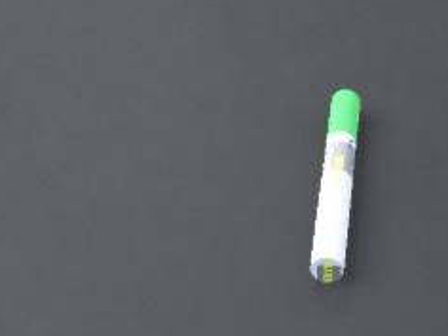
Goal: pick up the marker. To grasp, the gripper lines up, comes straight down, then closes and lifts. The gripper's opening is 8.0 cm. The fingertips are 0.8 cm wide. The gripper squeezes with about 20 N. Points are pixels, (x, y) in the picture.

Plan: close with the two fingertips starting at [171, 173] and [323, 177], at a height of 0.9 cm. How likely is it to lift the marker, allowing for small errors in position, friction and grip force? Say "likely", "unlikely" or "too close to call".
unlikely
